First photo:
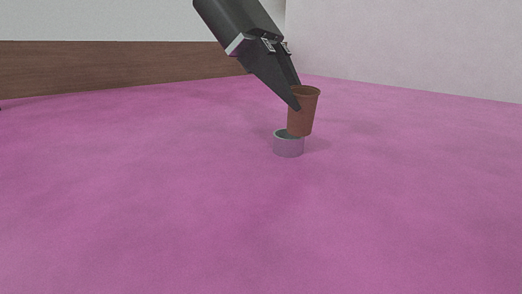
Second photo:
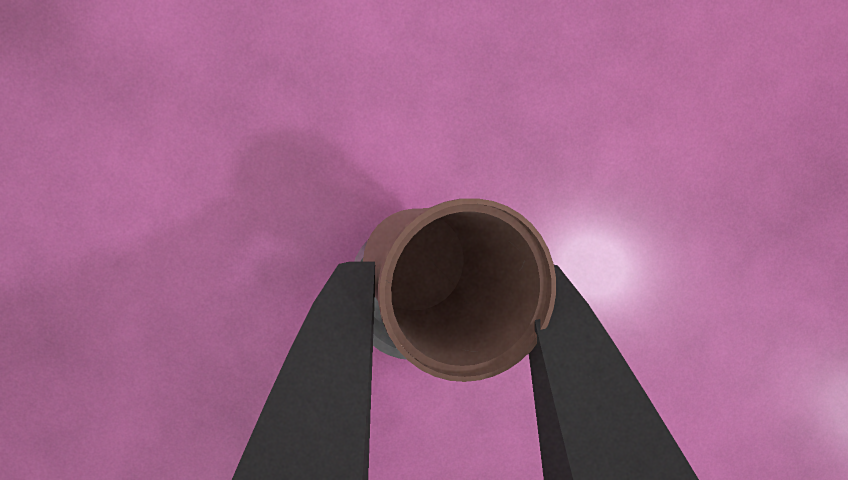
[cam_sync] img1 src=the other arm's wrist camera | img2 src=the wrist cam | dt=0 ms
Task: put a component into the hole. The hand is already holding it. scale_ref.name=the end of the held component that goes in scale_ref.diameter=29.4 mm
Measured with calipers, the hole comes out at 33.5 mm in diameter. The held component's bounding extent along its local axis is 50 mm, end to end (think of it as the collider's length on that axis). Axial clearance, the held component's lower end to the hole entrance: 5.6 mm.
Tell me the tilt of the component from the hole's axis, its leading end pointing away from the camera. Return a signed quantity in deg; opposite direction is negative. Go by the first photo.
+7

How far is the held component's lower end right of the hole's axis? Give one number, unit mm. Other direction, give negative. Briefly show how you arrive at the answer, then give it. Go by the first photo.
Leading end at x=298, y=130, hole at x=288, y=133
Gap along the axis ≈ 5.6 mm
Pushed straight in, it lands at x=298, y=134
Its miss has a component of 9.5 px right
Scale that way ≈ 0.84 px/mm
Offset = 9.5 / 0.84 = 11.3 mm
So: +11.3

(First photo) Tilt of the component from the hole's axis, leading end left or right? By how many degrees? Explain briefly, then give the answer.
Leading end at x=298, y=130
30 mm back along its center line: x=301, y=106
If it were straight, that would be at x=300, y=105
The difference has a component of 0.9 px right
At about 0.9 px/mm, that's 0.9 / 0.9 = 1.0 mm
Its back end leans asin(1.0 / 30) = 2° that way, so its leading end points left
So: left, 2°

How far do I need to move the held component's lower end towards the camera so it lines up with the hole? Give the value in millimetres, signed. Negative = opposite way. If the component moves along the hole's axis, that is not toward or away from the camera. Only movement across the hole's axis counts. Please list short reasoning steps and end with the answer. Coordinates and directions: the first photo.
The first photo: leading end at x=298, y=130, hole at x=288, y=133
The second photo: leading end at x=415, y=261, hole at x=416, y=296
Let g be the gap along the axis, d the offset away from the first photo's camera, and s the offset to the right in the first photo
s ≈ 11.4 mm
In the first photo it looks 4.4 mm out along the axis: 0.93 g + 0.37 d - 0.01 s = 4.4
In the second photo it looks 3.6 mm across the axis (right is positive): -0.99 d + 0.16 s = 3.6
Solving: g = 5.6 mm, d = -1.8 mm
So: -1.8

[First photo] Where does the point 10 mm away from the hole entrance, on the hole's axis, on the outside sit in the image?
x=289, y=125

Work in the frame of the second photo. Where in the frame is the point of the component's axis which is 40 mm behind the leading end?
x=456, y=283

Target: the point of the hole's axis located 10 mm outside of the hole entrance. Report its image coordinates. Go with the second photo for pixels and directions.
x=420, y=305

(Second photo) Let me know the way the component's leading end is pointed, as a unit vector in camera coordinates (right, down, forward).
[-0.23, -0.08, 0.97]

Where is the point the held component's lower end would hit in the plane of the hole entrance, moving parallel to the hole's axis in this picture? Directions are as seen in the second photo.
x=413, y=257

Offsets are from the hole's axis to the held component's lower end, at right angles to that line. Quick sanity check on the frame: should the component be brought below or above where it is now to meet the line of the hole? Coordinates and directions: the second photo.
Below

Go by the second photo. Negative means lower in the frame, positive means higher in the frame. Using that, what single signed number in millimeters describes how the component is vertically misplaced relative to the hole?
+11.5 mm
